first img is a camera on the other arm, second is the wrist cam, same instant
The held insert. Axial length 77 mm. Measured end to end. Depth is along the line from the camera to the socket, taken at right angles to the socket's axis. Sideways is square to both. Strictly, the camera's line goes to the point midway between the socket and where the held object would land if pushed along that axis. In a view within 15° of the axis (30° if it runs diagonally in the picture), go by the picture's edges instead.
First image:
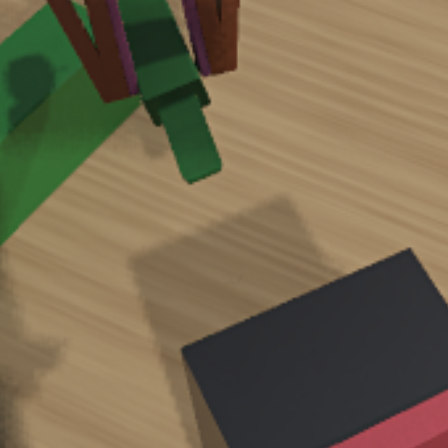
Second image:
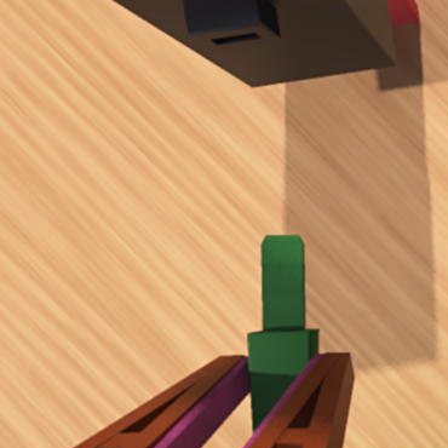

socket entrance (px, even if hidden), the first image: [292, 311]
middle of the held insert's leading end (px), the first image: [204, 176]
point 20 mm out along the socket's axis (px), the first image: [240, 218]
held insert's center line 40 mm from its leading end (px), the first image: [149, 25]
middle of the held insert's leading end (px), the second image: [282, 235]
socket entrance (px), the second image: [236, 38]
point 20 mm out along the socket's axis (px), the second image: [251, 146]
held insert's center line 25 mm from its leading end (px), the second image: [285, 365]
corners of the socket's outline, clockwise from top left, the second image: [209, 39], [255, 32], [262, 38], [217, 45]
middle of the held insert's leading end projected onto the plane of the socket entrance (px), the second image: [256, 52]
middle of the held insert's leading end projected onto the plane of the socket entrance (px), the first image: [293, 334]
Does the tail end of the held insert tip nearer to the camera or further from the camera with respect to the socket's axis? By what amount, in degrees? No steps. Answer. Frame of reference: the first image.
further, 2 degrees
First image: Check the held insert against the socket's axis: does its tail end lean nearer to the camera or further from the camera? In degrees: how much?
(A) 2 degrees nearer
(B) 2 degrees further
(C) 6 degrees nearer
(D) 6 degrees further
B
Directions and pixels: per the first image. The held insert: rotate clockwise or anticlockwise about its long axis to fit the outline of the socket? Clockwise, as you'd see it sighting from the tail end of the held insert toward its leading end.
anticlockwise
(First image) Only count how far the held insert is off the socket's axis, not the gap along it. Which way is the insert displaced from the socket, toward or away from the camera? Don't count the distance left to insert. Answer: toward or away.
away
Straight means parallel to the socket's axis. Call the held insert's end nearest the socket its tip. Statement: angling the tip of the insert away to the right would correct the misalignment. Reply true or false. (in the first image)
true
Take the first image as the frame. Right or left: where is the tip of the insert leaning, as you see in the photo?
left
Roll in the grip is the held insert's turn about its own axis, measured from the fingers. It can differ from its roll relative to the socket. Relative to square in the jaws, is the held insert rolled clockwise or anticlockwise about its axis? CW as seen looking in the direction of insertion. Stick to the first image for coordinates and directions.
clockwise
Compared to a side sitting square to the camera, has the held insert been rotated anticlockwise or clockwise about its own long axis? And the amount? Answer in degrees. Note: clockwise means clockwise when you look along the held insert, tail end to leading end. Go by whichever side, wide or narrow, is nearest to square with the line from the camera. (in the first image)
clockwise, 5 degrees
